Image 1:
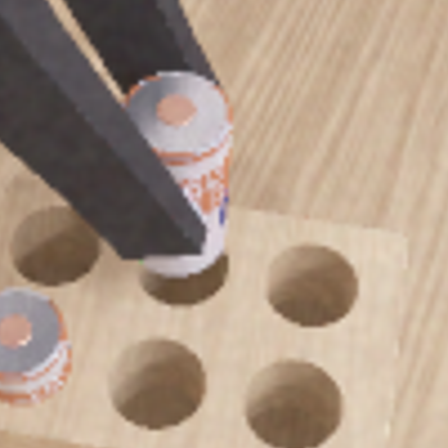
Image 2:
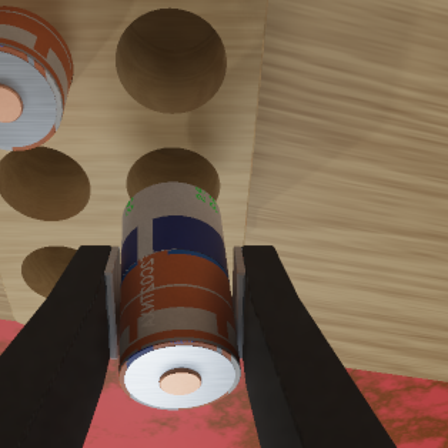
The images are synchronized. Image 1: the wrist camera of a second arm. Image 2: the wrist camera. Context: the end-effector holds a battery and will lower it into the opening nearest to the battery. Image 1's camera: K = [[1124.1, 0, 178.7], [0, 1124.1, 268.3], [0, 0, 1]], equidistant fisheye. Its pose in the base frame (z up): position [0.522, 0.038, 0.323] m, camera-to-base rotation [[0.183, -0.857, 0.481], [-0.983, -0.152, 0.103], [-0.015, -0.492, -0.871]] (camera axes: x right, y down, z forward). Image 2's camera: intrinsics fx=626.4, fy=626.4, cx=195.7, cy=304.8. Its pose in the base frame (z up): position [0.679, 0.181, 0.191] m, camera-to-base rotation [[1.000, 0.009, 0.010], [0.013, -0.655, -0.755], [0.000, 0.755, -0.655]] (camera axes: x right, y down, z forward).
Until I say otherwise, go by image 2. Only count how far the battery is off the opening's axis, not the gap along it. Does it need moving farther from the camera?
Yes.
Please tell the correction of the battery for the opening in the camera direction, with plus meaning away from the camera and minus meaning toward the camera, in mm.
+1 mm
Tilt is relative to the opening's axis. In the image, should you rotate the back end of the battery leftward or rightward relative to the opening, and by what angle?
Leftward, 4°
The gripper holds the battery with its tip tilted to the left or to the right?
The tip is tilted to the left.
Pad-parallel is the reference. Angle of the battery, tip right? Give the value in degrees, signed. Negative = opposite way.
-4
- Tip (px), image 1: [176, 235]
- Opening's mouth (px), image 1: [181, 264]
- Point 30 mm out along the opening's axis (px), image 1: [180, 206]
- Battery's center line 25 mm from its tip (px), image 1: [176, 178]
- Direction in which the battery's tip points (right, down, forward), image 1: [0.00, 0.54, 0.84]
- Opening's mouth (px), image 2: [173, 187]
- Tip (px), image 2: [171, 220]
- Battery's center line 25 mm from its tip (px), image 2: [175, 291]
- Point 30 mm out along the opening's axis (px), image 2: [170, 263]
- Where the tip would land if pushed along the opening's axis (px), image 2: [173, 183]
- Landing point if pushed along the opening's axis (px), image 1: [177, 264]
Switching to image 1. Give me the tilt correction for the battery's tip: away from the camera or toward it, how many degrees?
Away from the camera, 3°
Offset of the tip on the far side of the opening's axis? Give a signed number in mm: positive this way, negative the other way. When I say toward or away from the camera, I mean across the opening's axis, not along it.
0
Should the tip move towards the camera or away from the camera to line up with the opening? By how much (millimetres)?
0 mm
